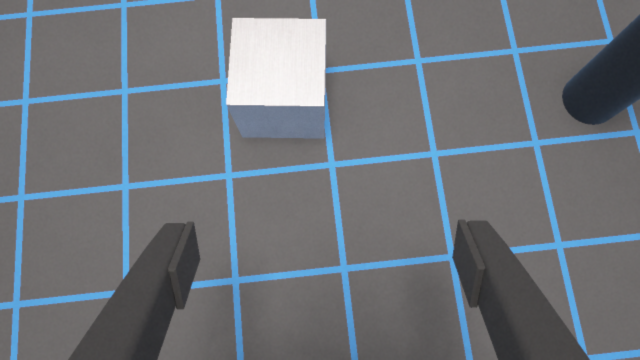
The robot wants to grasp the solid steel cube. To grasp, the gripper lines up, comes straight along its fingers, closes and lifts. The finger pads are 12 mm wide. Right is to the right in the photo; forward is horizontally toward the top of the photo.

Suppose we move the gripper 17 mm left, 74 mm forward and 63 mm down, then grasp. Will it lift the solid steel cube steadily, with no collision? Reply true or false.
true
